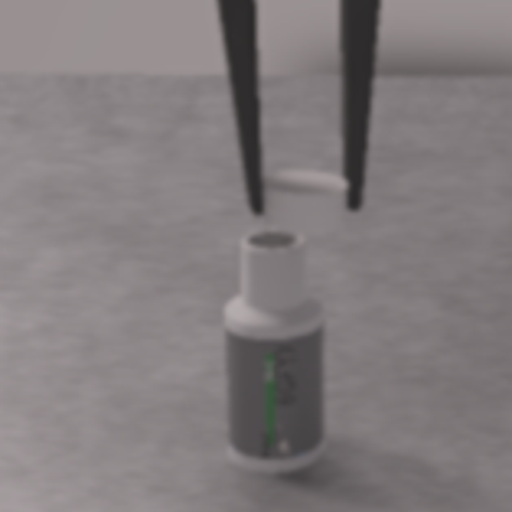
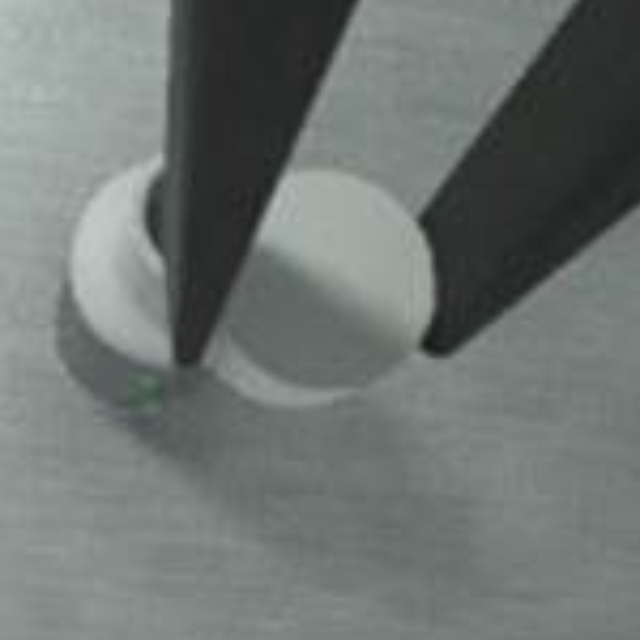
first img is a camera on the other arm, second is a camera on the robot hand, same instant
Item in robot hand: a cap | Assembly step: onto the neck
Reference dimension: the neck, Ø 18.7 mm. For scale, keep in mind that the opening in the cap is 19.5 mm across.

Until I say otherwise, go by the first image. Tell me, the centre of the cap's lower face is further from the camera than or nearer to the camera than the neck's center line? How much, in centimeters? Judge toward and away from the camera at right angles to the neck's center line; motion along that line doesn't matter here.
Nearer, 1.25 cm
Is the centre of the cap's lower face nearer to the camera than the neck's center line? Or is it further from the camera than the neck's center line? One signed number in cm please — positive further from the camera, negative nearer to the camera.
-1.25
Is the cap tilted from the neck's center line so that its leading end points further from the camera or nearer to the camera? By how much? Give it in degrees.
Further, 0.4 deg
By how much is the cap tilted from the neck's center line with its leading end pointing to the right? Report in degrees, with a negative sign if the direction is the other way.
-3.1
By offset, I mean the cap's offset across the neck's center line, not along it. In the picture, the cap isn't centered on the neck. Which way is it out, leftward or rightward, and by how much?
Rightward, 8.4 mm
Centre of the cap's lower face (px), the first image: (303, 222)
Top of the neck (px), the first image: (273, 240)
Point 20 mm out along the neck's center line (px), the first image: (272, 173)
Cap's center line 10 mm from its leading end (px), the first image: (304, 187)
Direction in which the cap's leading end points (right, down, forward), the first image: [-0.08, 0.96, 0.26]
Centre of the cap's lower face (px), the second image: (290, 304)
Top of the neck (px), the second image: (206, 214)
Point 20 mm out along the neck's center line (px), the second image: (240, 158)
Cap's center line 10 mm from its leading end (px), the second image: (318, 283)
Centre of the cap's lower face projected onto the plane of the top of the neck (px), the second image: (271, 321)
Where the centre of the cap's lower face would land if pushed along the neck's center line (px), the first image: (303, 253)
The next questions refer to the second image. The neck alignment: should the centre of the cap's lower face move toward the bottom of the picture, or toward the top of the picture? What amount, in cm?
Up, 1.31 cm
